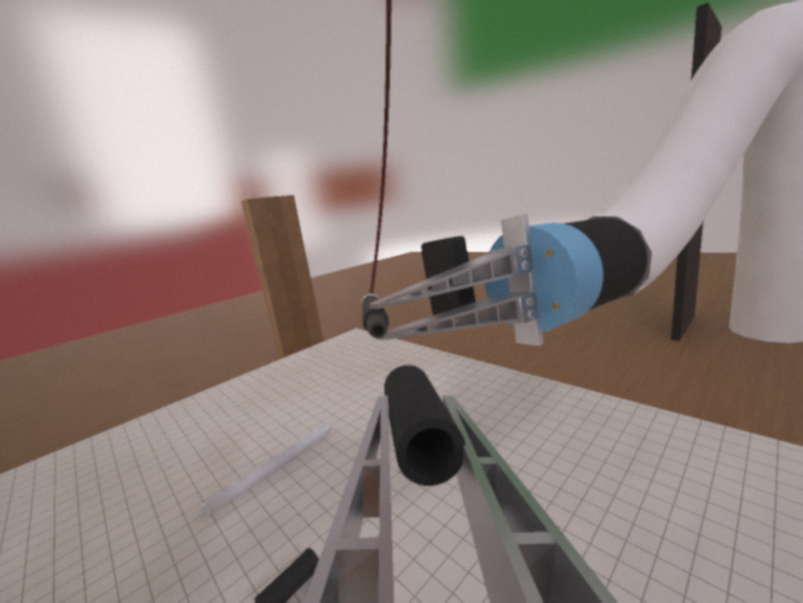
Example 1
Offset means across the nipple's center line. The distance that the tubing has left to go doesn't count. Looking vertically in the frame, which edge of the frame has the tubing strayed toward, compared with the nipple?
The bottom edge

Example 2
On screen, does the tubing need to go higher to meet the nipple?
Yes

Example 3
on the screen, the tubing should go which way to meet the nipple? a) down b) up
b

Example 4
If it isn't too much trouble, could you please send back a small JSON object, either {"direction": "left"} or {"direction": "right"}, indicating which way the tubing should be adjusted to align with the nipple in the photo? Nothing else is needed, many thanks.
{"direction": "left"}
